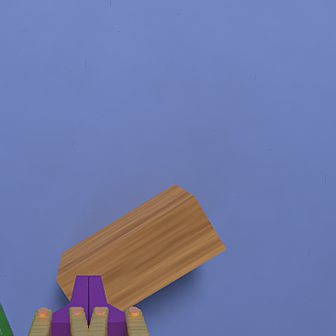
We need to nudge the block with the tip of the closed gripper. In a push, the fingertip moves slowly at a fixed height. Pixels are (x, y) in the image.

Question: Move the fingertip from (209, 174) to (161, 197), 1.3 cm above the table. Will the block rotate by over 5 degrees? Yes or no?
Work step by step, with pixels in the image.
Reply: In the image, it goes mostly left.
The center of mass is at (136, 251). Projected to the push's height, it's at (133, 245).
The push's line passes above the center of mass.
Pushing left, above the center of mass, turns it counterclockwise.
Answer: Yes
